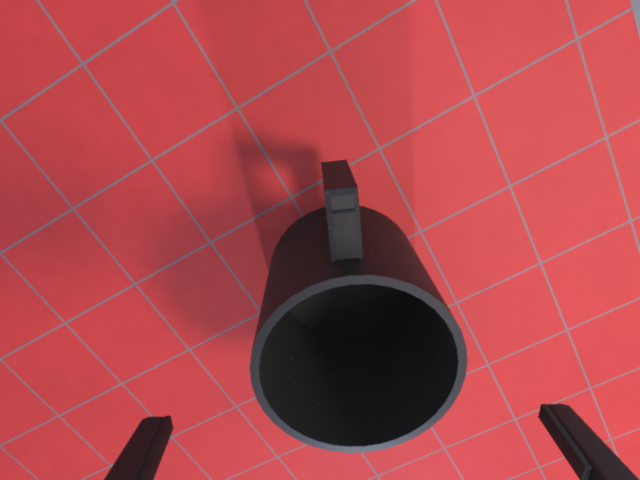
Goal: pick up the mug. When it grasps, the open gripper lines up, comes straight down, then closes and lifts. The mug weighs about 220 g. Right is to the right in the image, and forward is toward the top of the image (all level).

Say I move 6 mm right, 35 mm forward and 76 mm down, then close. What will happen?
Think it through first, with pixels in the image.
Open fingertips: (232, 213) and (476, 206)
Their height above the table: 51 mm
Way in: clear.
The fingers overlap it by 23 mm from their tips.
Width at the pads: 11 mm
Once gripped, the pads press on it head-on.
Weight: about 220 g
Center of mass: (347, 295), 49 mm horizontally from the middle of where it's gripped
The pads can hold that.
Answer: It's held firmly, and lifts cleanly.

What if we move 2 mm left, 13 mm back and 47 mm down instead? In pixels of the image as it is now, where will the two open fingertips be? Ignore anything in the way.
(207, 354) and (465, 346)

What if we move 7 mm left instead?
(146, 421) and (513, 410)

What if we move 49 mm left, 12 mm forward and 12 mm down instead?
(9, 359) and (358, 349)

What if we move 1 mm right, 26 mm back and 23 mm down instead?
(206, 426) and (494, 417)

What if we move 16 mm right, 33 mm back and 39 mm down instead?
(254, 407) and (510, 399)

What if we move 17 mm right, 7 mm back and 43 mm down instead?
(256, 345) and (522, 337)

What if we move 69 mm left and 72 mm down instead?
(63, 295) and (297, 288)
